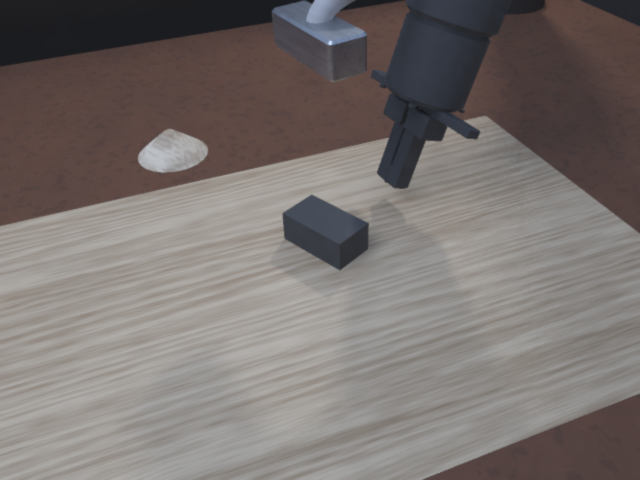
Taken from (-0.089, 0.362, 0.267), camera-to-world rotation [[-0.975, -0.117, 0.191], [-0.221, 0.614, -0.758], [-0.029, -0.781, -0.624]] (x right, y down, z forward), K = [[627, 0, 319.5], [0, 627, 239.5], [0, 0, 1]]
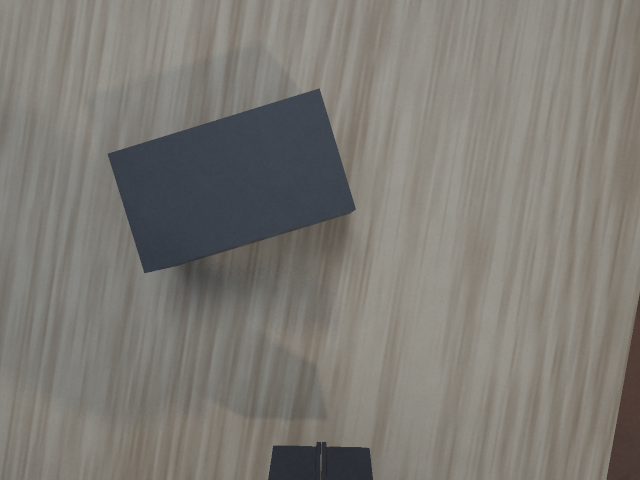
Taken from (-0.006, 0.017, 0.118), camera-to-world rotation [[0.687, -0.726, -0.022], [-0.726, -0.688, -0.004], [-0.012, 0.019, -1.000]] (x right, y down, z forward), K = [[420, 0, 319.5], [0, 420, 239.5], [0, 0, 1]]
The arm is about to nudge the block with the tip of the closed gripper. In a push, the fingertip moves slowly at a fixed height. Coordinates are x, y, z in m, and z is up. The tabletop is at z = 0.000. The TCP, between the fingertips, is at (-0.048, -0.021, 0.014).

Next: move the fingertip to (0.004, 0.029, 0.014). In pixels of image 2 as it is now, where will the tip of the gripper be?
(317, 174)

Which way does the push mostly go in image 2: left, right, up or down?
up

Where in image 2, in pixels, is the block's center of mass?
(241, 186)

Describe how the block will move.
It slides, and turns counterclockwise by about 35° (seen from above).
